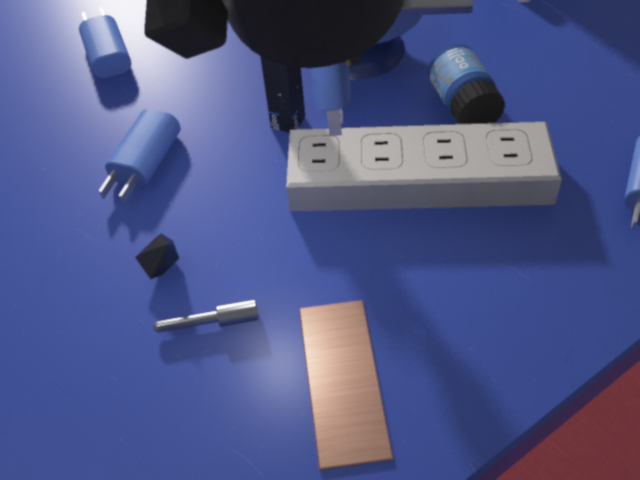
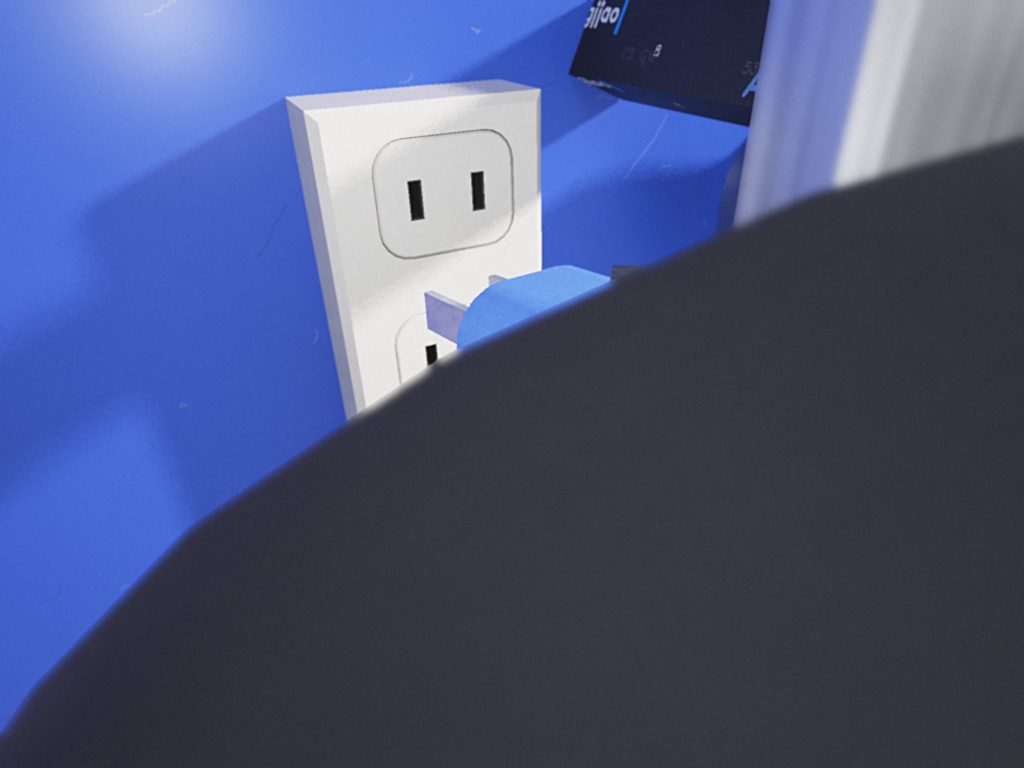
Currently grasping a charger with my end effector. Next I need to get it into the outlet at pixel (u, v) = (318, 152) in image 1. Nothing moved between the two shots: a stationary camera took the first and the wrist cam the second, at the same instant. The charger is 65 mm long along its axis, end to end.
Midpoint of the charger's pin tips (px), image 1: (336, 129)
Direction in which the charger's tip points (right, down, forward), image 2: [-0.62, -0.34, 0.71]
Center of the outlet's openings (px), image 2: (447, 195)
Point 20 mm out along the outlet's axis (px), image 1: (316, 125)

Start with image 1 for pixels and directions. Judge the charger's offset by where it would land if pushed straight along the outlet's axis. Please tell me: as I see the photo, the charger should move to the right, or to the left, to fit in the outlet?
To the left

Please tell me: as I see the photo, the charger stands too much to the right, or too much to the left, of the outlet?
Too much to the right
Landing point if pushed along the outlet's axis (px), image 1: (338, 162)
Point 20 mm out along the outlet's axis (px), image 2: (489, 223)
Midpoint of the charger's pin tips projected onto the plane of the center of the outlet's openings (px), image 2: (415, 256)
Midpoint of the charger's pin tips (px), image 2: (460, 300)
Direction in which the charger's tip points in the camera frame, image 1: [0.12, 0.79, 0.61]

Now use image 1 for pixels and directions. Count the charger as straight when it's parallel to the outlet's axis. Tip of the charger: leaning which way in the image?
Right

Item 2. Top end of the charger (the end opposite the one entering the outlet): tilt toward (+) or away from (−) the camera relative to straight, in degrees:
-13°

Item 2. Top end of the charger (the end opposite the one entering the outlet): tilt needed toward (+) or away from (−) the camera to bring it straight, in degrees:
13°

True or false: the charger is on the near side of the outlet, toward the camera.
True

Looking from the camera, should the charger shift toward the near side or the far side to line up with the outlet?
Far side
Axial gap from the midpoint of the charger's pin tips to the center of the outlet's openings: 24.0 mm
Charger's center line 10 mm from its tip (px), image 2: (496, 316)
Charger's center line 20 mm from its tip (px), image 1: (332, 94)

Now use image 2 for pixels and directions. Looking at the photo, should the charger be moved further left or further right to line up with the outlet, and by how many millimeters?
Further right, 7.3 mm

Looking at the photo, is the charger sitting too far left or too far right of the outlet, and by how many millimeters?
Too far left, 7.3 mm
